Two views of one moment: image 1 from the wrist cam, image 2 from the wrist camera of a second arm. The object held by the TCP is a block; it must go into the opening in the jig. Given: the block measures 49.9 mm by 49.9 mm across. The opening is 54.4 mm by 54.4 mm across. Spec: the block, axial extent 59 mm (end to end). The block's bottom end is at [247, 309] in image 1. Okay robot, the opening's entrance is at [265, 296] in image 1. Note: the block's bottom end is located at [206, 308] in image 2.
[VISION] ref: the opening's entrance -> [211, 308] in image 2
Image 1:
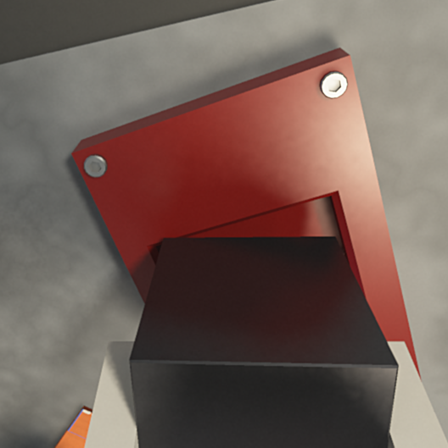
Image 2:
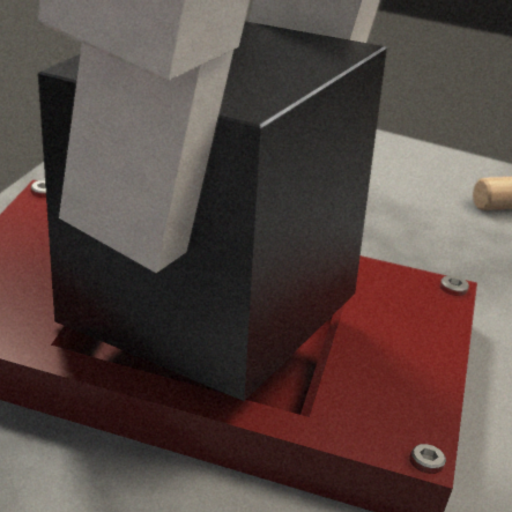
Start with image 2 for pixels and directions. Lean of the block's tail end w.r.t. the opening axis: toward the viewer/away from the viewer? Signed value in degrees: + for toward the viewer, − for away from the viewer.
-2
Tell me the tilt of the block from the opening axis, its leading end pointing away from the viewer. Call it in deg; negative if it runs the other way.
-2
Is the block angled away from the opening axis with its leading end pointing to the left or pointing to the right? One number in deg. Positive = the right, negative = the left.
5
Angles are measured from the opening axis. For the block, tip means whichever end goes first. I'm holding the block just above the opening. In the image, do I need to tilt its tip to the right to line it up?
No
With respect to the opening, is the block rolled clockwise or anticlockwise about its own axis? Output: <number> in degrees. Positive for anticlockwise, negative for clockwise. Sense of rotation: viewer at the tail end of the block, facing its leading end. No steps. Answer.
-17
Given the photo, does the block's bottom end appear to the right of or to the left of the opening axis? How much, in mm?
Left, 1.1 mm
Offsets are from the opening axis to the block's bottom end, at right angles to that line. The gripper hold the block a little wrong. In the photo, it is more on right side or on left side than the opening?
Left side
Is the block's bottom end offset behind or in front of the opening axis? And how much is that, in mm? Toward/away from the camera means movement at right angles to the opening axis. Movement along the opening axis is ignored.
In front, 6.1 mm
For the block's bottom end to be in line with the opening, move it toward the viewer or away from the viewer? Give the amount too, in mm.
Away, 6.1 mm
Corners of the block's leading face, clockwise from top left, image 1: [163, 237], [334, 235], [325, 375], [172, 372]
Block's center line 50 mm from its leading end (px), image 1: [256, 429]
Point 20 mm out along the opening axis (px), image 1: [271, 339]
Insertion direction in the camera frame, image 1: [0.09, -0.46, 0.88]
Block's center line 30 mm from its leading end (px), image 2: [210, 191]
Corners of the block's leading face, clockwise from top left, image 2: [54, 323], [178, 236], [355, 295], [244, 402]
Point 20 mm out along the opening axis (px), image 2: [222, 236]
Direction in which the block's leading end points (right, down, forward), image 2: [0.03, 0.84, 0.54]
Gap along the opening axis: 3.9 mm
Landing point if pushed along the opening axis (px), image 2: [204, 322]
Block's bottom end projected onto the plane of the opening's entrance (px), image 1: [246, 301]
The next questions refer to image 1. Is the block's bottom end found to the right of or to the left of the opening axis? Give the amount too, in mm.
Left, 6.1 mm
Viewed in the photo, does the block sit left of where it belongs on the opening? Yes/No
Yes
